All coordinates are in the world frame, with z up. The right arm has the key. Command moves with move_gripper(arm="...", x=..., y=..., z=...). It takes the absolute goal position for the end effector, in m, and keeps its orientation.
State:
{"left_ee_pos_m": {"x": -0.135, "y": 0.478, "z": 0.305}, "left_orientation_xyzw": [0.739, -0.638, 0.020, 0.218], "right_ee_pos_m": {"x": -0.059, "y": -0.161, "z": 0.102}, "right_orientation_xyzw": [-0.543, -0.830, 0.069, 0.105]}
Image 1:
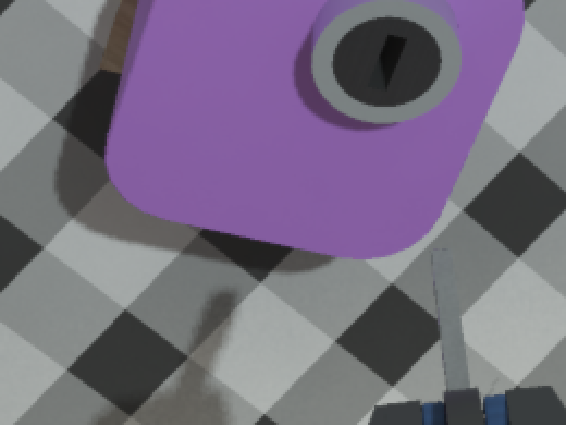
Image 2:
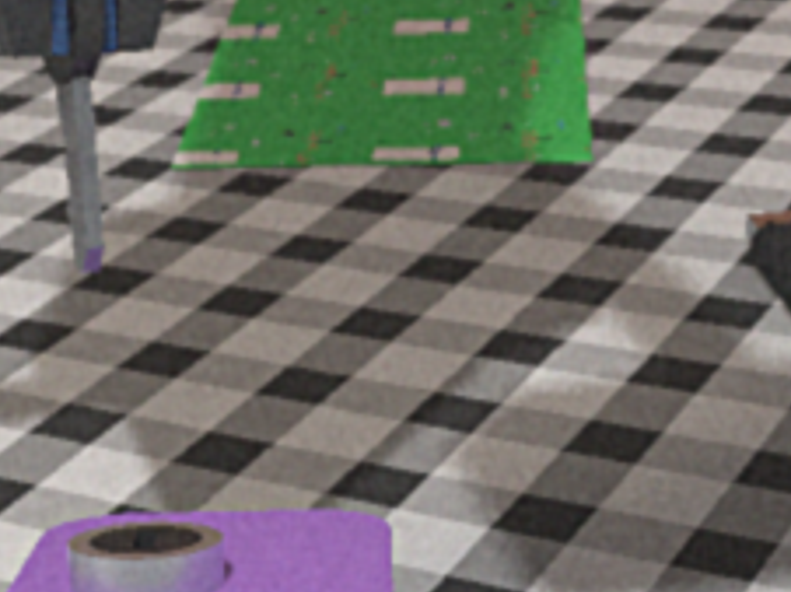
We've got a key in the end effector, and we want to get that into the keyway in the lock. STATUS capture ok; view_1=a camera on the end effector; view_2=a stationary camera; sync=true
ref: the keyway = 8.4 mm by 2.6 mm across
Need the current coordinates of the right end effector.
{"x": -0.059, "y": -0.161, "z": 0.102}

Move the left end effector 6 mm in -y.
move_gripper(arm="left", x=-0.135, y=0.472, z=0.305)
